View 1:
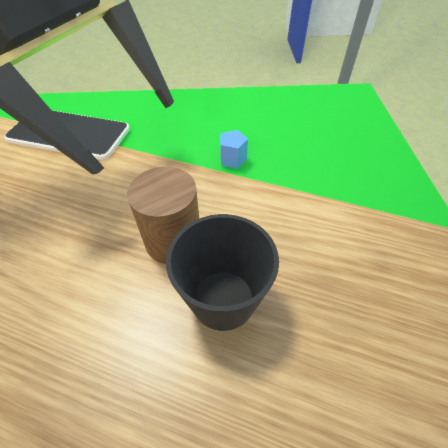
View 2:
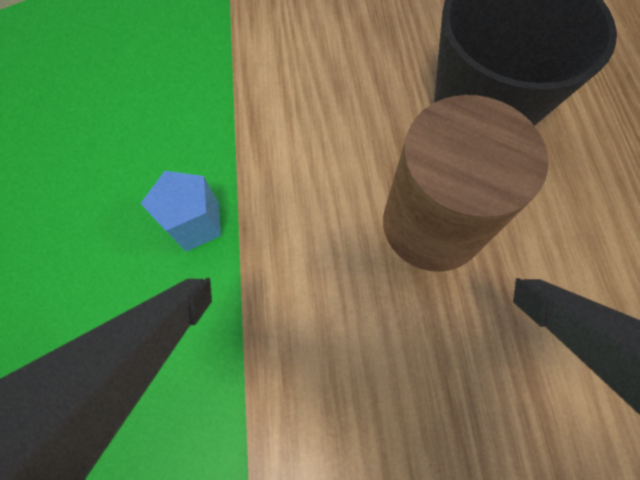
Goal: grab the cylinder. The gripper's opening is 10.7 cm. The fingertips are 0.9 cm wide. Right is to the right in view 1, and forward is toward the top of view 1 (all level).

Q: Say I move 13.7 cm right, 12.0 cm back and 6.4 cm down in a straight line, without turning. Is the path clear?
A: No
